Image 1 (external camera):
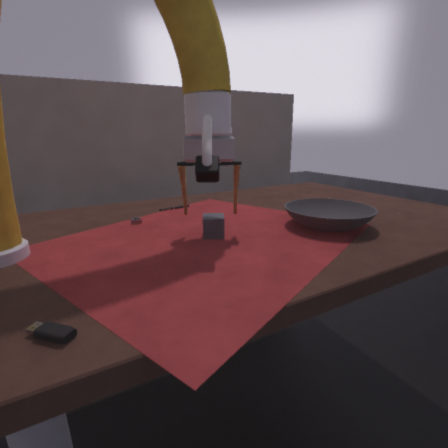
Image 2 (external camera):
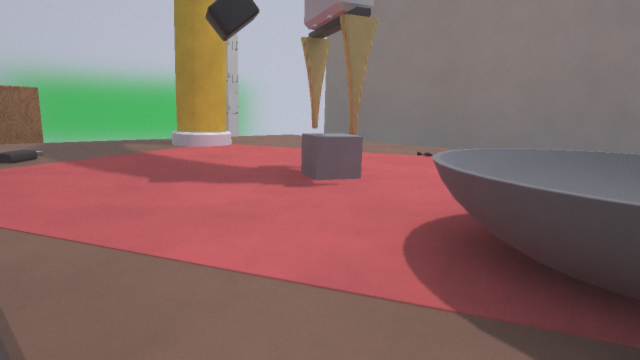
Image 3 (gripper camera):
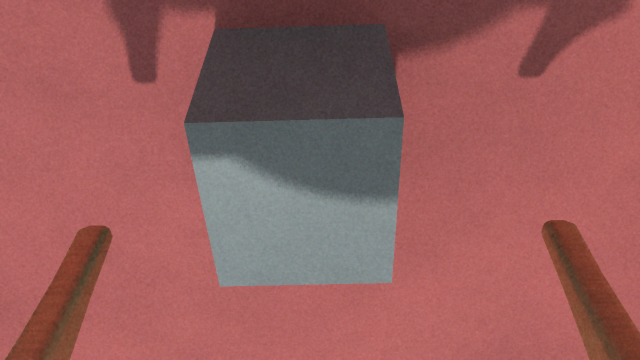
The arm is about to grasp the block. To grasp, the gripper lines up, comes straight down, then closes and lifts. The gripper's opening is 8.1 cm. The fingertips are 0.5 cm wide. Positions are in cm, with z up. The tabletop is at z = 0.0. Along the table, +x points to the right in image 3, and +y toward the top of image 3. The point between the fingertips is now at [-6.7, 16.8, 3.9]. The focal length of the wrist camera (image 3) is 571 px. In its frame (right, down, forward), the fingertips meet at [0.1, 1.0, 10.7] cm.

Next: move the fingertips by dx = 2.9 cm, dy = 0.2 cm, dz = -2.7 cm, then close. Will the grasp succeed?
No.
